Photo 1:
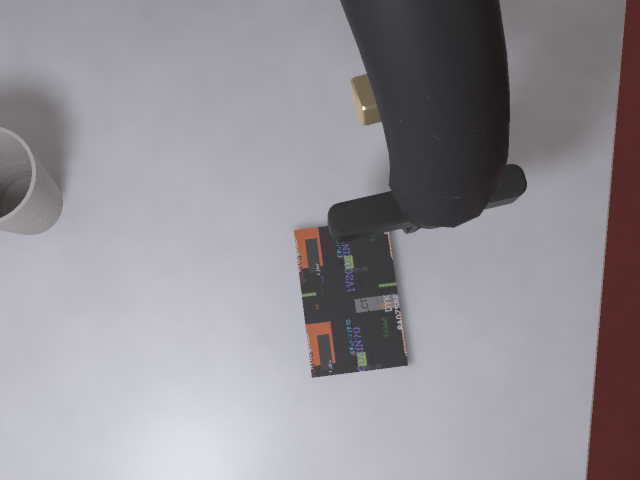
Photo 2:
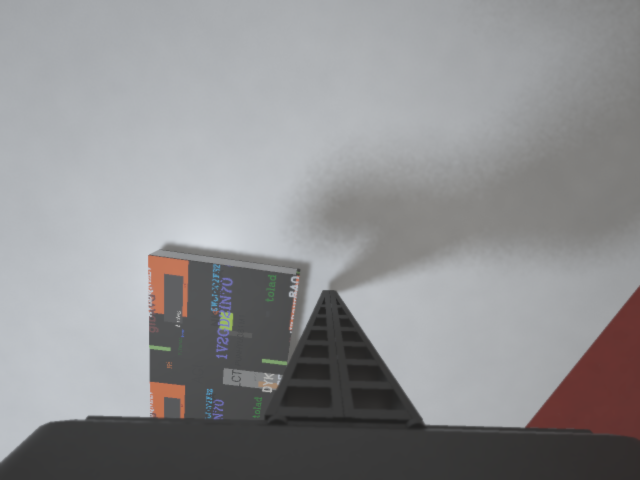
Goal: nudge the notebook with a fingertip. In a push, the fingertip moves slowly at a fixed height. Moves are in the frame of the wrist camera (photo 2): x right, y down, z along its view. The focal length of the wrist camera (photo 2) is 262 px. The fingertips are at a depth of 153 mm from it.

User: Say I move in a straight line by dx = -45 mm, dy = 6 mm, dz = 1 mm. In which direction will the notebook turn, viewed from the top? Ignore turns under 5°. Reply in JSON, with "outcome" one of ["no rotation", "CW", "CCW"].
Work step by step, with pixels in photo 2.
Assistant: The push goes from (329, 294) to (253, 304).
In photo 2, it goes mostly left.
The center of mass is at (221, 357).
The push's line passes above the center of mass.
Pushing left, above the center of mass, turns it counterclockwise.
Answer: {"outcome": "CCW"}

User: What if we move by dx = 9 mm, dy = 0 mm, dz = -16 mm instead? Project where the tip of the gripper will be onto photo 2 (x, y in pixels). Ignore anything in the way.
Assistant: (346, 301)

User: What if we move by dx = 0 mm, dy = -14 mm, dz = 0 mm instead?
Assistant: (329, 271)

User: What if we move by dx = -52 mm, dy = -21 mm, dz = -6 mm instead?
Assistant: (236, 259)

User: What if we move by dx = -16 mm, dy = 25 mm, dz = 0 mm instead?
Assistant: (302, 336)
